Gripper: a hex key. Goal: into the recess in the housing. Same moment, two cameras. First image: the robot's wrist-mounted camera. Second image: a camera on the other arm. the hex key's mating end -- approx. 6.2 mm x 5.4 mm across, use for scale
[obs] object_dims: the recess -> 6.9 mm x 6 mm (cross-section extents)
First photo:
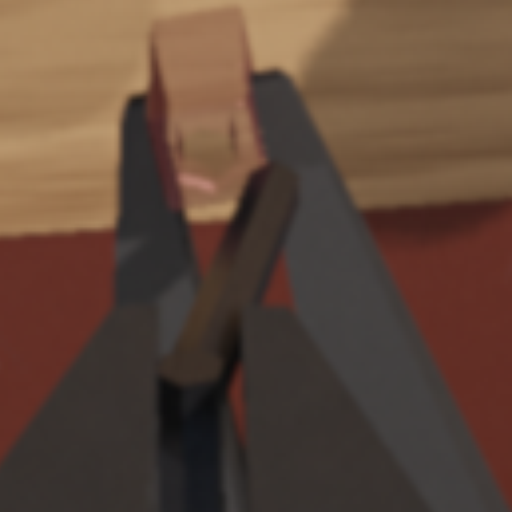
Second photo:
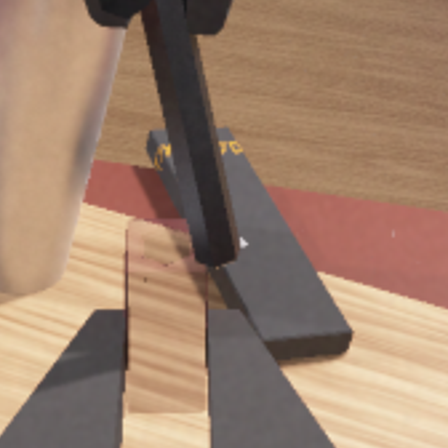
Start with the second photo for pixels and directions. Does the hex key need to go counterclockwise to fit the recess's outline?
Yes
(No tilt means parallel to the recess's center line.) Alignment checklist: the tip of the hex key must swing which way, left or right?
left
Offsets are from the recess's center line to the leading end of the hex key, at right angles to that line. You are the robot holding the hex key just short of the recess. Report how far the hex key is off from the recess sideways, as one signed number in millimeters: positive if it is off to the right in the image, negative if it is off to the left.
+7 mm
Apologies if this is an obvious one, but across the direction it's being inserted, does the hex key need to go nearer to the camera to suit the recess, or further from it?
further
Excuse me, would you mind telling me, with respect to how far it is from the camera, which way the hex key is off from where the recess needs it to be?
Too near the camera
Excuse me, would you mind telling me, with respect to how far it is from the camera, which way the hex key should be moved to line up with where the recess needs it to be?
Farther from the camera
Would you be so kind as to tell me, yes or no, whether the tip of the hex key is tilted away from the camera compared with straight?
No
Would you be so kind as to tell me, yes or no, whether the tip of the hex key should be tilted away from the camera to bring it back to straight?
Yes
